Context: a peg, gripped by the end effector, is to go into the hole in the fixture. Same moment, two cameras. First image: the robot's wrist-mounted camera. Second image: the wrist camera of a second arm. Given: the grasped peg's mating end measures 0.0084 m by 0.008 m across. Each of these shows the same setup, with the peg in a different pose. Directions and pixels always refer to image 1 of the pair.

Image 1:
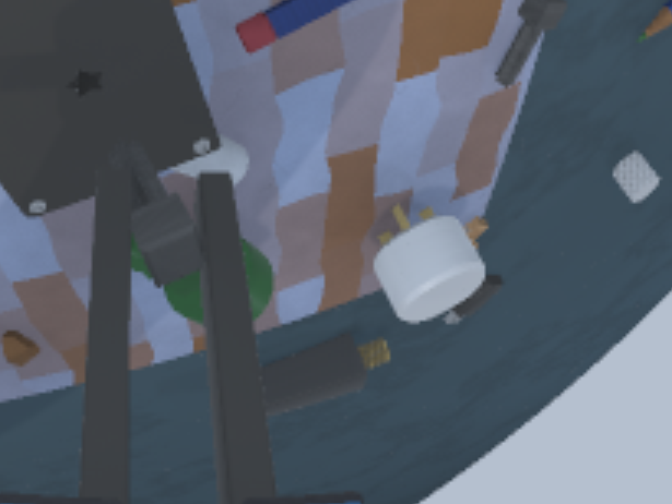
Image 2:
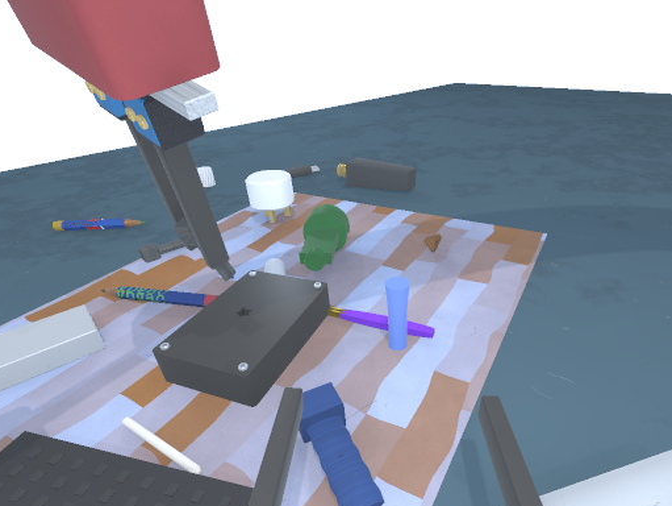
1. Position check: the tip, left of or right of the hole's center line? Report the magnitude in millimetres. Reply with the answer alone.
right, 4.3 mm

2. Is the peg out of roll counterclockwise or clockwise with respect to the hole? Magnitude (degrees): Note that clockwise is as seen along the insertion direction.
clockwise, 2.5 degrees

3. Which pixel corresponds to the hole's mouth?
[86, 84]

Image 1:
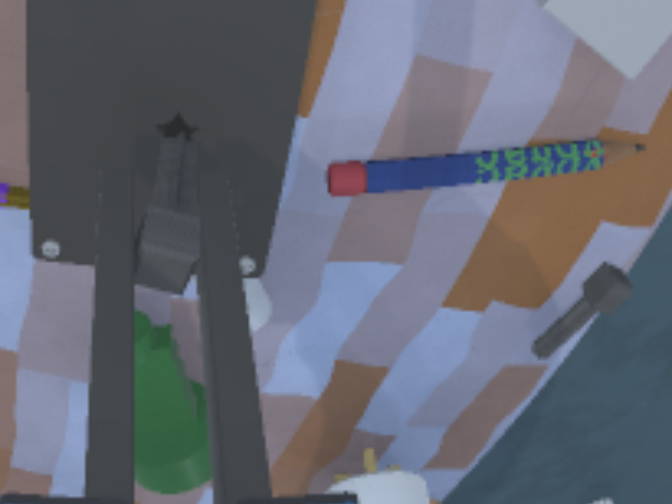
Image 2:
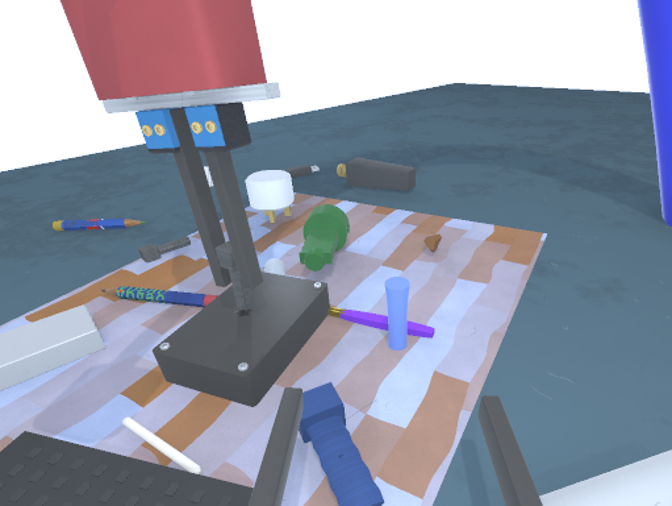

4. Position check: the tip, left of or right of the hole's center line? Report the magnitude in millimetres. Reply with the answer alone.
right, 0.4 mm

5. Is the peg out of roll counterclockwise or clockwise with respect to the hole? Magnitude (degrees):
clockwise, 11.1 degrees

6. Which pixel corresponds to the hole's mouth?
[177, 133]

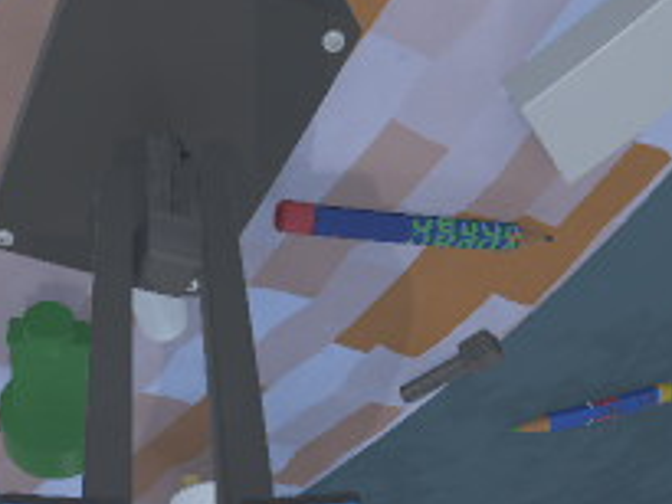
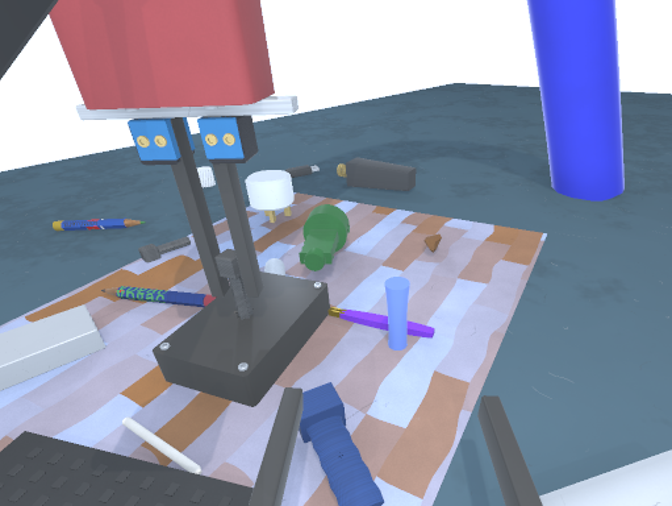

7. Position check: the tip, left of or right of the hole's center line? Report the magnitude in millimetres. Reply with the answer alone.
left, 2.4 mm

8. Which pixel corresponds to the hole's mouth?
[170, 155]
